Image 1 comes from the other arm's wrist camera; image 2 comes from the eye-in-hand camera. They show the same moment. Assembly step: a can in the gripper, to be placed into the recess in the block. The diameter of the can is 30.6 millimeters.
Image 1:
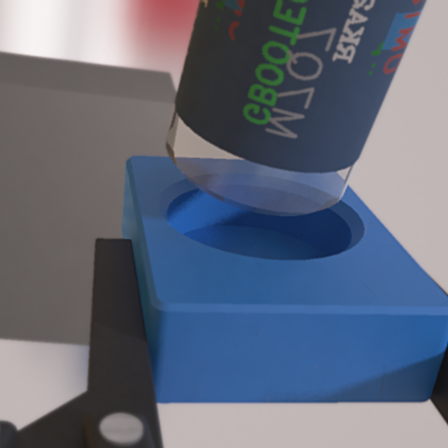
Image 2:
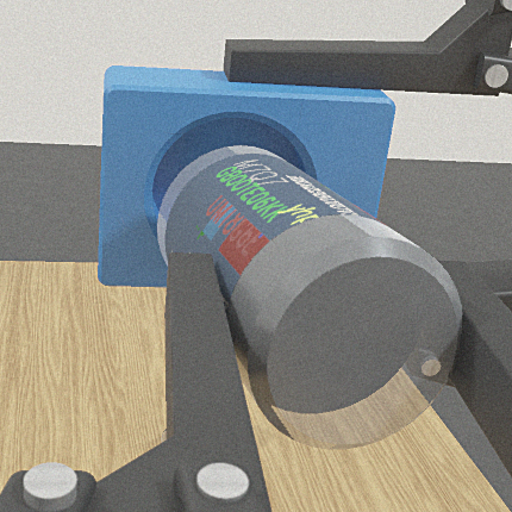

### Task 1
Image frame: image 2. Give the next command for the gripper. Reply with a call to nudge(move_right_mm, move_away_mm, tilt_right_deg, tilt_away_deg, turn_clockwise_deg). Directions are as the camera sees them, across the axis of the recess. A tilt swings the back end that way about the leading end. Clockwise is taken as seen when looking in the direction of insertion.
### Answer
nudge(1.4, -1.9, -11, 3, 0)
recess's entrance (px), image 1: (259, 211)
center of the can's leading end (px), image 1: (251, 170)
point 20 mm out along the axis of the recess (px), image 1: (277, 96)
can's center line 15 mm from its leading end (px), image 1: (279, 88)
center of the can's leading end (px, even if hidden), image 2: (232, 221)
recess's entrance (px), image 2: (231, 196)
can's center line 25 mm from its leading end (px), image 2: (275, 264)
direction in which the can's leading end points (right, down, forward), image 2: [-0.24, -0.31, 0.92]
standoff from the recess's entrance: 7 mm
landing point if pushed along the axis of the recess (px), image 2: (227, 206)
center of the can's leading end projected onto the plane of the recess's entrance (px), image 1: (245, 209)
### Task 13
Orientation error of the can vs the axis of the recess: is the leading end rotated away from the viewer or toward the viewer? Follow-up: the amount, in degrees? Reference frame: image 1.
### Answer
7° away
